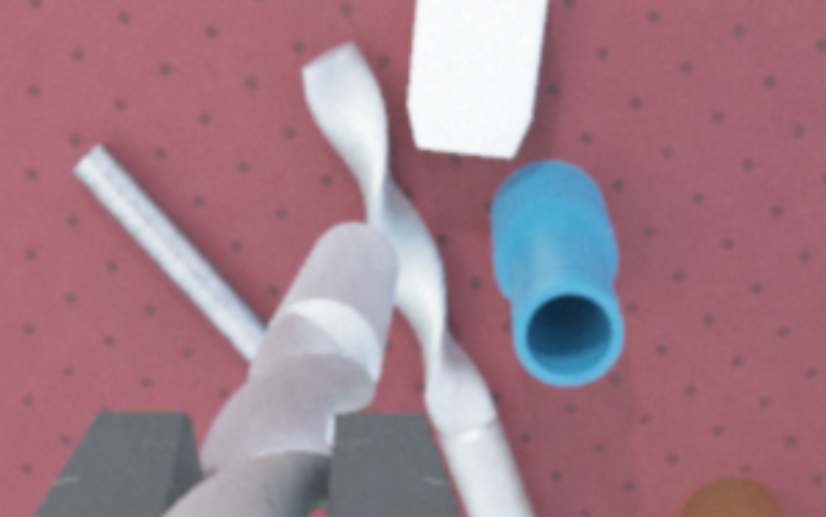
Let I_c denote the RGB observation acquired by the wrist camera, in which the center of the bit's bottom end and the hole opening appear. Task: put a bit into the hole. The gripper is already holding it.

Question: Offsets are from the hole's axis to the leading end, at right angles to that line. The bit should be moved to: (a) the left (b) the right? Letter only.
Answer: b

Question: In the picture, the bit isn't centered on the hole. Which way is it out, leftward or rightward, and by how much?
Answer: Leftward, 27 mm

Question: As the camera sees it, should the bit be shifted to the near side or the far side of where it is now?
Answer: the far side

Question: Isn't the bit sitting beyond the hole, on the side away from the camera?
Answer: No

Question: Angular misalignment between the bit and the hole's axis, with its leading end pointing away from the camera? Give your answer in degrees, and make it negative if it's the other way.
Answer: 9.7

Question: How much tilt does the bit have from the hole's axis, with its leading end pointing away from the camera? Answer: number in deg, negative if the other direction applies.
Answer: 9.7
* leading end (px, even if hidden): (355, 266)
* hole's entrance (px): (569, 335)
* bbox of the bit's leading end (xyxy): [320, 230, 391, 301]
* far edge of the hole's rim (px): (568, 375)
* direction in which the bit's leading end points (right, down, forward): [-0.02, -0.35, 0.94]
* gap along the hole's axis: 10 mm
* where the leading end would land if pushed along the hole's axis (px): (360, 240)
